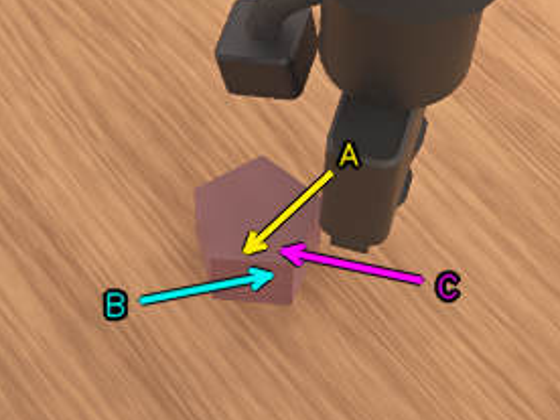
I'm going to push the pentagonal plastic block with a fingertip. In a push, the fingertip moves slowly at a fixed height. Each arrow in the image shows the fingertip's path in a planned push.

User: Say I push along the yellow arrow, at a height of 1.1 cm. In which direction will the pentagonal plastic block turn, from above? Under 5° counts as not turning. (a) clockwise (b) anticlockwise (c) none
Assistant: c
